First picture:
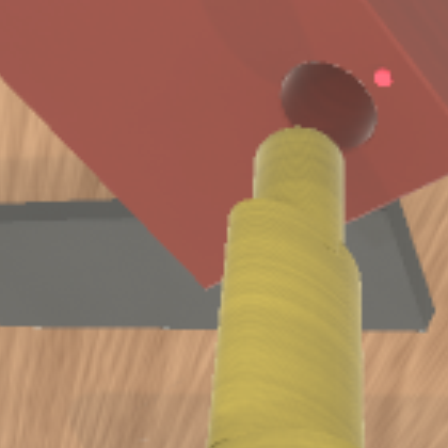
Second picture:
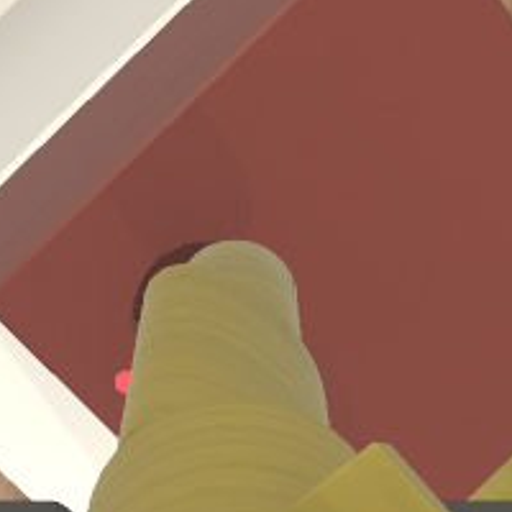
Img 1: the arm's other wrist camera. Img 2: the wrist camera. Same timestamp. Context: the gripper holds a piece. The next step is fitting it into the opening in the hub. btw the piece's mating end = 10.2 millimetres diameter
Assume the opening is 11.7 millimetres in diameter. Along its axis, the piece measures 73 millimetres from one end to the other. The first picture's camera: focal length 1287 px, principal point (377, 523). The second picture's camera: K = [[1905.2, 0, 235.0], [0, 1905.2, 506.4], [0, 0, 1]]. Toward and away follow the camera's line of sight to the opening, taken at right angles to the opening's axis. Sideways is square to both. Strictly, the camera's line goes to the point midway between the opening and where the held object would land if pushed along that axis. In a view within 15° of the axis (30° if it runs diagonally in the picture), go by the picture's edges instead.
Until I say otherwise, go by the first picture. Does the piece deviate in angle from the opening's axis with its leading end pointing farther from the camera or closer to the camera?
Farther
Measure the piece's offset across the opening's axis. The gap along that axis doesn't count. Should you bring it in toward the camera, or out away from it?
In toward the camera
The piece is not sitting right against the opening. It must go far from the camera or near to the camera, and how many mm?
Near to the camera, by 3.0 mm.
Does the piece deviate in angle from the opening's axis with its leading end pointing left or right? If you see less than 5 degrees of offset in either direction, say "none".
Left
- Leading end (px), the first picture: (299, 162)
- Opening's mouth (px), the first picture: (327, 108)
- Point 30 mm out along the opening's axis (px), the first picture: (230, 282)
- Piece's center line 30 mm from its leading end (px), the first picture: (292, 353)
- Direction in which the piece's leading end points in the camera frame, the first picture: [-0.01, -0.81, 0.59]
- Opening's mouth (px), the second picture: (199, 309)
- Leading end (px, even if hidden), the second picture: (235, 297)
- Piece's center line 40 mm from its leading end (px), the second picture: (235, 488)
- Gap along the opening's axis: 6.7 mm
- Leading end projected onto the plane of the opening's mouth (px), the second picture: (210, 276)
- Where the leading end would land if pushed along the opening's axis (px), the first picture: (319, 127)
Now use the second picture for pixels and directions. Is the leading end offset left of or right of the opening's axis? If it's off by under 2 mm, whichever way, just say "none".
none
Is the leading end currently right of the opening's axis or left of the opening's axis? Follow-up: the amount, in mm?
Right, 1.1 mm
